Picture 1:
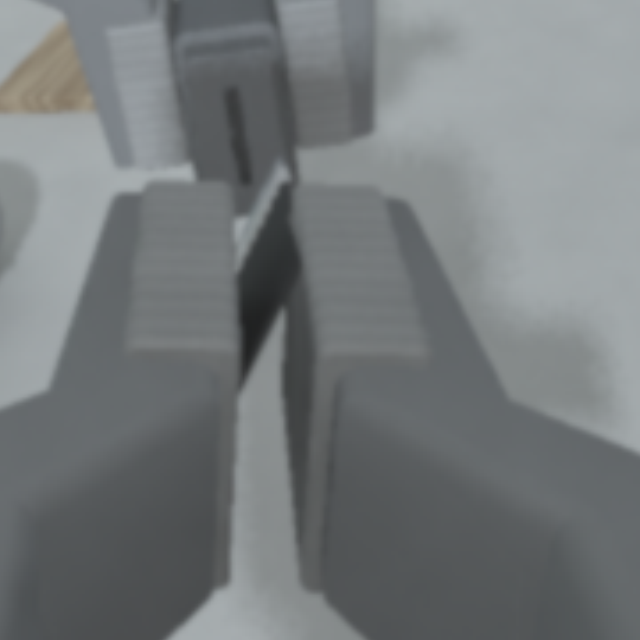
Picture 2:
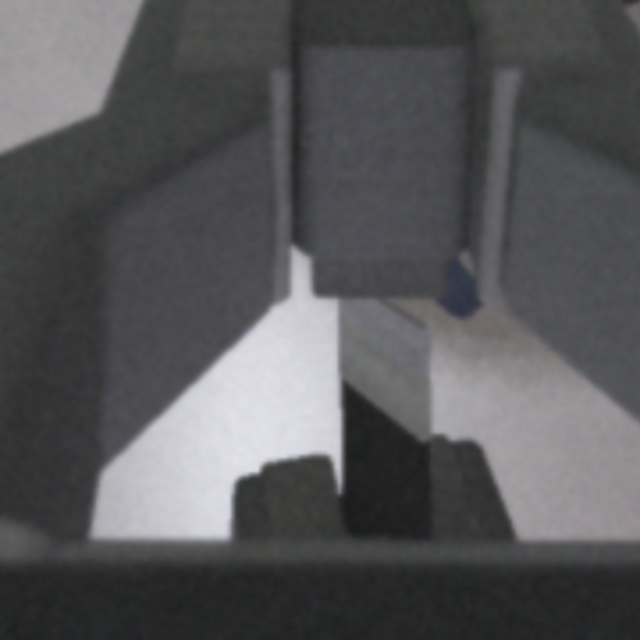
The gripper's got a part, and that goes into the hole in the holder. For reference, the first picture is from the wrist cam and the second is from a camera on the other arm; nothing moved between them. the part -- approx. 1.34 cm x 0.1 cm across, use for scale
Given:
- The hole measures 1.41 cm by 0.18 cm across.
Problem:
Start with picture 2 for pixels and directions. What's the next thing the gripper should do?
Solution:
Swing the part's back end 16° to the far side, pivoting on its leading end. Twist it 34° counterclockwise, as seen from its back end. Shift the part 1.1 mm left and 3.1 mm to the near side. Then guide it straight in.

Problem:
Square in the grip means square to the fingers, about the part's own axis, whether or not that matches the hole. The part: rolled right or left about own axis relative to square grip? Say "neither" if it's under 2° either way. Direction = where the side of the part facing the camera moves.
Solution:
Right

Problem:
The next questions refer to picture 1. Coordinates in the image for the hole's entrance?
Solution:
(239, 138)

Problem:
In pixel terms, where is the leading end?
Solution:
(257, 211)

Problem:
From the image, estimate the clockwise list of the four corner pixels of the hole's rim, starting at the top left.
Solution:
(224, 89), (238, 87), (253, 186), (239, 188)

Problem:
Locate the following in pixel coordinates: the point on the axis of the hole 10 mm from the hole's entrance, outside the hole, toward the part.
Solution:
(241, 177)

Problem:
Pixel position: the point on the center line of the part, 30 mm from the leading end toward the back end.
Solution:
(261, 302)

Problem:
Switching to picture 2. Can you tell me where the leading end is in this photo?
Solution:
(381, 299)

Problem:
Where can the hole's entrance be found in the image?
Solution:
(371, 206)

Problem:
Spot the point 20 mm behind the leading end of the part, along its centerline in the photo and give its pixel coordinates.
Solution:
(384, 511)

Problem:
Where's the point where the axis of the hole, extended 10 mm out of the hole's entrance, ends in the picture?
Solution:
(369, 298)

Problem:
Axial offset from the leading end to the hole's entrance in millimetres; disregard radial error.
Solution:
12.8 mm

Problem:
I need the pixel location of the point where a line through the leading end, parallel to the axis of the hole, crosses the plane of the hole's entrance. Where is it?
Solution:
(382, 185)

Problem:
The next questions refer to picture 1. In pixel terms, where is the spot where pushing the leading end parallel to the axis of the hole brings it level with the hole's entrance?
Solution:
(252, 158)

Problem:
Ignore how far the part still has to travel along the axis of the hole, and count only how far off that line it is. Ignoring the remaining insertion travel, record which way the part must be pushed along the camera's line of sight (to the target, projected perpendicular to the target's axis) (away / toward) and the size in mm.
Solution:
Toward, 2.9 mm

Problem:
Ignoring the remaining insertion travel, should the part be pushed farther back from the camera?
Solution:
No.
